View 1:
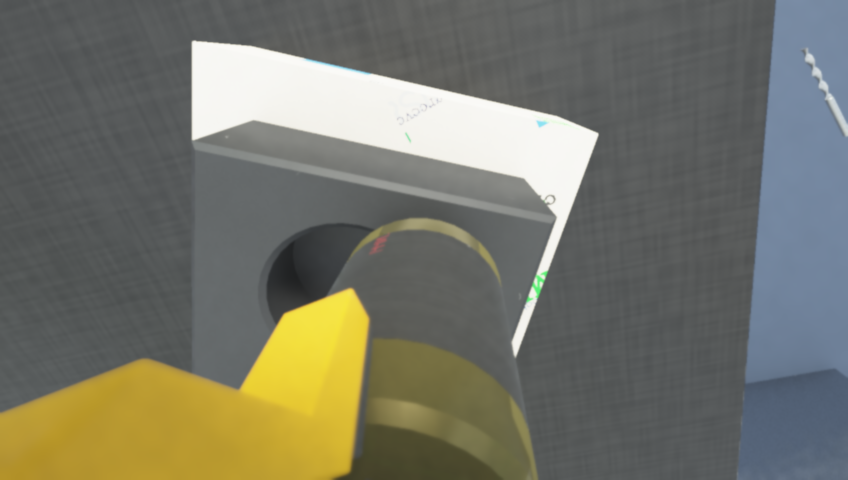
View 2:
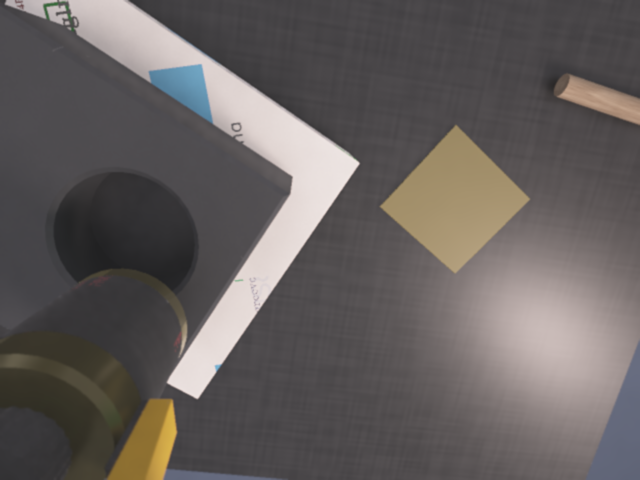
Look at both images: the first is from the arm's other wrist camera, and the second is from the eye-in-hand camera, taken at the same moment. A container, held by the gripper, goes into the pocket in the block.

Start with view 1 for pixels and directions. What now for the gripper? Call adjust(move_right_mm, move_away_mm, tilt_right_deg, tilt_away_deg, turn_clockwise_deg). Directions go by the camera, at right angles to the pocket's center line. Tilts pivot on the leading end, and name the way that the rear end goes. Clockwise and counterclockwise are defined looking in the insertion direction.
adjust(-22.2, 17.7, 5, 0, 0)
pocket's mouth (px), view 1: (345, 304)
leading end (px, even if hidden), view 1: (421, 289)
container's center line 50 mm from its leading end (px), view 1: (398, 425)
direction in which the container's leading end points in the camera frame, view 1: [0.08, -0.38, 0.92]
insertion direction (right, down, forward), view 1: [0.00, -0.39, 0.92]
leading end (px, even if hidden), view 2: (126, 325)
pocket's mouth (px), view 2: (122, 242)
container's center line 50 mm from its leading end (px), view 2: (61, 402)
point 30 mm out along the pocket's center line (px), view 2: (86, 269)
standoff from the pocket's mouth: 13 mm
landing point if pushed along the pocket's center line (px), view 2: (138, 310)
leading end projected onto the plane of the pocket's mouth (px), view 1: (422, 269)
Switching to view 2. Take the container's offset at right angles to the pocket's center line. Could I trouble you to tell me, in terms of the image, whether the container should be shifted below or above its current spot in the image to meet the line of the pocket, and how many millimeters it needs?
Above, 28 mm
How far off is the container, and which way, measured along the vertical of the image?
28 mm toward the bottom
